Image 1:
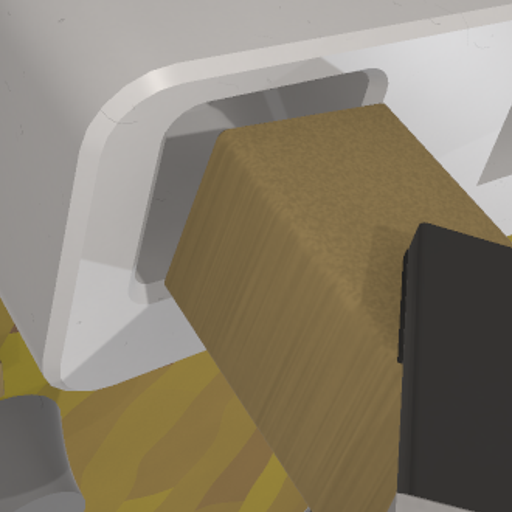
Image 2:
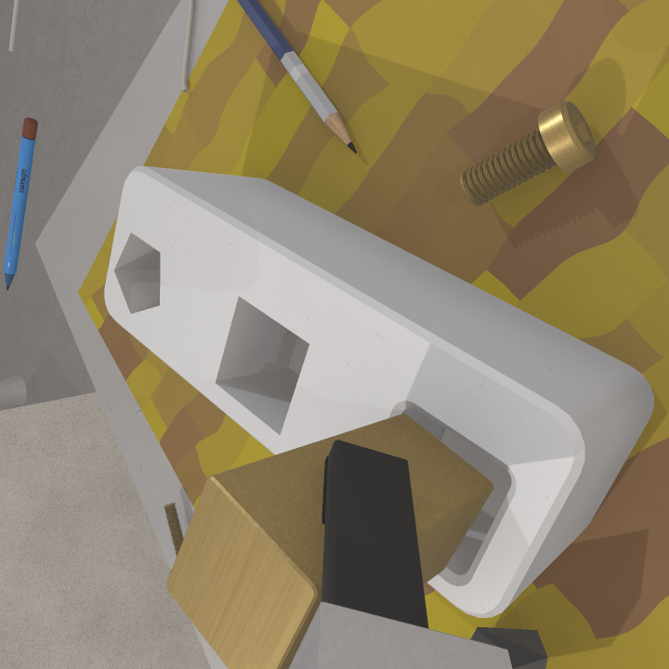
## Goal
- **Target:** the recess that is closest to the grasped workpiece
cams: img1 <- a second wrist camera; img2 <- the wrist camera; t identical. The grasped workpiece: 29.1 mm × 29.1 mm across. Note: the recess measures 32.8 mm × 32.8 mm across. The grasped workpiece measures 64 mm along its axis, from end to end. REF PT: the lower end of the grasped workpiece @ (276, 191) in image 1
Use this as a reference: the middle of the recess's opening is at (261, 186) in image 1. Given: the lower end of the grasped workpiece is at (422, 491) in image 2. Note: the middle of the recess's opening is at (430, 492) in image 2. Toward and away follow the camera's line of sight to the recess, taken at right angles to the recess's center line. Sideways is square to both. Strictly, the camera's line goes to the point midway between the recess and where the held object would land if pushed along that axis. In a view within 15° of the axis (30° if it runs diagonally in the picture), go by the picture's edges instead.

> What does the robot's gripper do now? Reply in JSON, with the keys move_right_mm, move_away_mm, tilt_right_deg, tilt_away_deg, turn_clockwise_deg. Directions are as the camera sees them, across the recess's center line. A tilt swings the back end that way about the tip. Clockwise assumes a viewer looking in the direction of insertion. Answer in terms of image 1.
{"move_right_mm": -1.1, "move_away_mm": -0.8, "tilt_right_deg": 1, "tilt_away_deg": -1, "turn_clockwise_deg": -4}
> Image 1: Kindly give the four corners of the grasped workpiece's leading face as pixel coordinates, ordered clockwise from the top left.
(220, 130), (384, 102), (321, 240), (163, 283)
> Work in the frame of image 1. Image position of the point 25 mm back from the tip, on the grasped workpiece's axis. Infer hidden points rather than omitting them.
(377, 321)
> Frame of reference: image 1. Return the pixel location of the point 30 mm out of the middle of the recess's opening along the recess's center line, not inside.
(385, 339)
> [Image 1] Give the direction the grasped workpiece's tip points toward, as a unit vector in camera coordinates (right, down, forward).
[-0.59, -0.60, 0.54]
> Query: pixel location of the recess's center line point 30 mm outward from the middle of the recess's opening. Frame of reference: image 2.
(358, 533)
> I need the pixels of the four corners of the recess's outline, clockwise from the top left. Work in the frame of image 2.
(402, 403), (512, 478), (459, 584), (361, 504)
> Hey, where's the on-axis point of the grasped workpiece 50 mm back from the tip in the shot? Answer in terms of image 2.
(286, 561)
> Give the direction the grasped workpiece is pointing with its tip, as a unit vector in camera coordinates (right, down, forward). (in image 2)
[0.62, -0.08, 0.78]
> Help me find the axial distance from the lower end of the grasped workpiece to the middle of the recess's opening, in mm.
2 mm
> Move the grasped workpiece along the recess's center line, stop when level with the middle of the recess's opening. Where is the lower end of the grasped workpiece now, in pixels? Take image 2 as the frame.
(426, 489)
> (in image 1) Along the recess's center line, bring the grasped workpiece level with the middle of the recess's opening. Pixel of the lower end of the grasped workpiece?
(269, 183)
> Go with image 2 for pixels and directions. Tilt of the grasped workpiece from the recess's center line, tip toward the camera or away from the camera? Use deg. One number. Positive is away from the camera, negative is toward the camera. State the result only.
1
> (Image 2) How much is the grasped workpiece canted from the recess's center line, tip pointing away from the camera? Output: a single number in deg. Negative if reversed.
1
